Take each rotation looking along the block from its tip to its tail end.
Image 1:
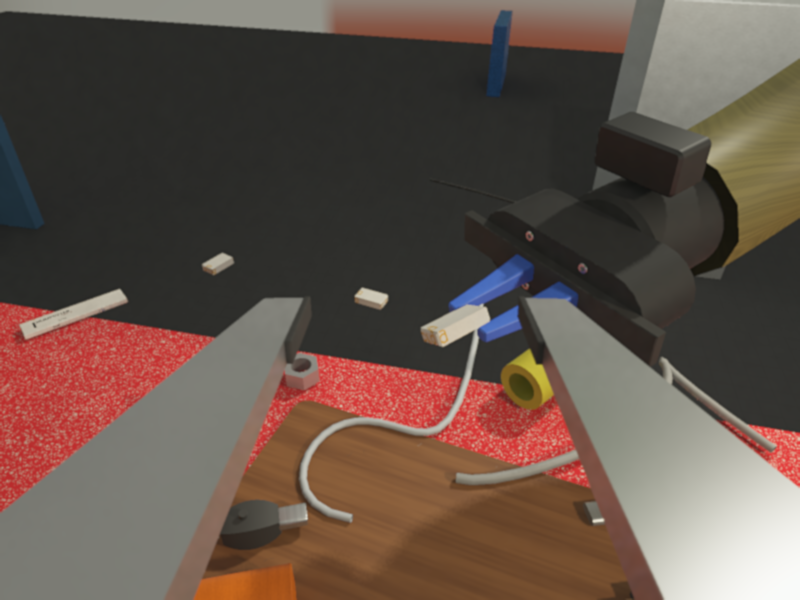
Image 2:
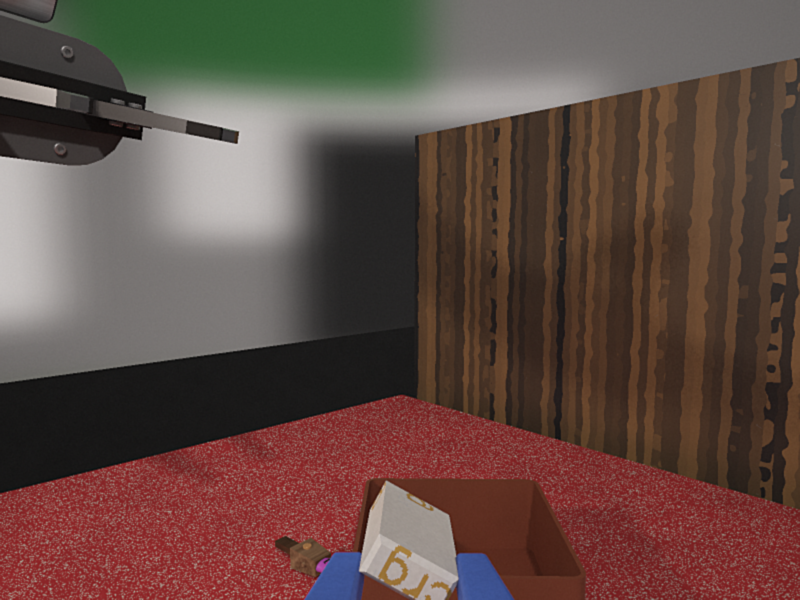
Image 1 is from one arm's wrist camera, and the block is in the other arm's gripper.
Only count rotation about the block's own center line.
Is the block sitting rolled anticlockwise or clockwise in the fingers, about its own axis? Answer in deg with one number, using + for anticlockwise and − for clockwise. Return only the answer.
29
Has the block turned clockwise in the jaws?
no
